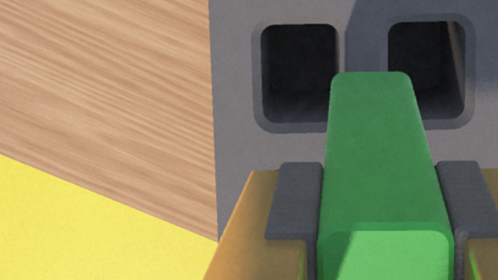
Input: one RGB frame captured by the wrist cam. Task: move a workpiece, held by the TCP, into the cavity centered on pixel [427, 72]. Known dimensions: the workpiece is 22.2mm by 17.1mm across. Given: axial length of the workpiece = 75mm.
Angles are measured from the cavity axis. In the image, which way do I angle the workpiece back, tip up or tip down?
Tip down

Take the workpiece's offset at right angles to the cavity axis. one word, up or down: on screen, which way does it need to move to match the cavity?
up

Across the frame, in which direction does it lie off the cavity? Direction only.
left

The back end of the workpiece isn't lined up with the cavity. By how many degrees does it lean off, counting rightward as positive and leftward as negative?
-3°
